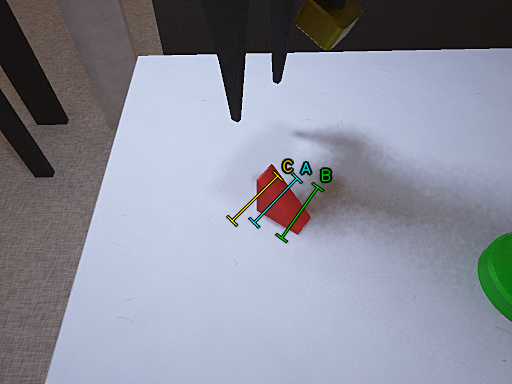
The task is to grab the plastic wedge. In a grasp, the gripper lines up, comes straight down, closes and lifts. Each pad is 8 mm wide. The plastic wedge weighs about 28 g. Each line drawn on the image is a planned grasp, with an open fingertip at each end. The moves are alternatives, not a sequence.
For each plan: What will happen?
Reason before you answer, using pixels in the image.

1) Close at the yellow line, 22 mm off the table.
Open fingertips: [232, 220] and [277, 175]
Way in: clear.
The fingers overlap it by 27 mm from their tips.
Width at the pads: 24 mm
Once gripped, the pads press on it about 5° from head-on.
Weight: about 28 g
Center of mass: [277, 200], 17 mm horizontally from the middle of where it's gripped
The pads can hold that.
Answer: It's held firmly, and lifts cleanly.

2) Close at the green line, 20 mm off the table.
Open fingertips: [281, 238] and [317, 187]
Way in: clear.
Between the pads: nothing. They close 7 mm short of it.
Answer: The fingers miss it, and close on air.
